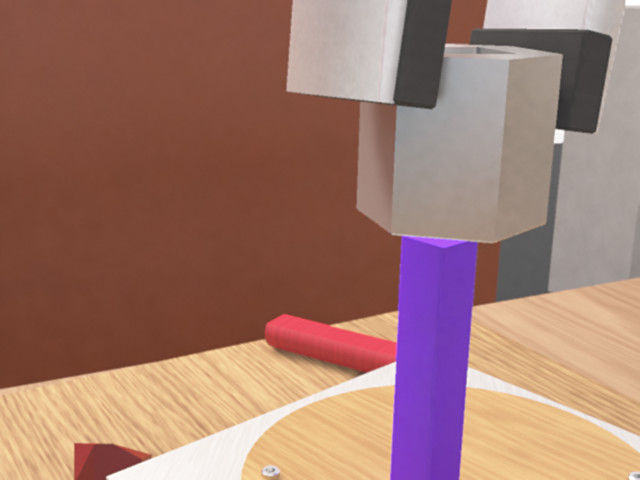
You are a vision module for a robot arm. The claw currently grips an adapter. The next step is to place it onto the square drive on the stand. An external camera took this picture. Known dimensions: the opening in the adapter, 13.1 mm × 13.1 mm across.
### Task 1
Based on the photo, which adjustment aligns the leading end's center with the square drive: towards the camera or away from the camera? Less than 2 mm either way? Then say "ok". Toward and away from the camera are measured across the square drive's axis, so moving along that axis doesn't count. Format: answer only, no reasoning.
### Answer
Away
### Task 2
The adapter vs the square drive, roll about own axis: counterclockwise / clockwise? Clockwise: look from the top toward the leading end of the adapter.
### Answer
Clockwise
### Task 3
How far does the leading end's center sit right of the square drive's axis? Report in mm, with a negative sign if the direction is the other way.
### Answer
1.5
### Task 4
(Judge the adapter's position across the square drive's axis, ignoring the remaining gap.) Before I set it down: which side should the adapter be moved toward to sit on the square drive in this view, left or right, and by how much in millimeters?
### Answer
Left, 1.5 millimeters
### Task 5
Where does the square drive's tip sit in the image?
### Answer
(439, 236)
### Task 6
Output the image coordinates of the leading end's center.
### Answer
(449, 217)
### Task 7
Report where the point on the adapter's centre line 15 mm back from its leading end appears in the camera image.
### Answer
(455, 125)
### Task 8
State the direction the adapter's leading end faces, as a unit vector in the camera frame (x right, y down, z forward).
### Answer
[-0.02, 0.96, 0.28]
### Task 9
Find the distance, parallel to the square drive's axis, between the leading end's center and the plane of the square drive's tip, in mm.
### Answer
19.1 mm
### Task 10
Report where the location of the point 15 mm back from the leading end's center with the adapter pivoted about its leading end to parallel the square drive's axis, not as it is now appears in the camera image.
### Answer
(455, 125)
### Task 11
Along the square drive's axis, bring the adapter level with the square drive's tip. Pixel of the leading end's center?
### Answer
(442, 326)
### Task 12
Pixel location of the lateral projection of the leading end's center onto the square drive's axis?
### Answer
(445, 154)
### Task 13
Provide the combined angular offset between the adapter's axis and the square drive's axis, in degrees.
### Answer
0
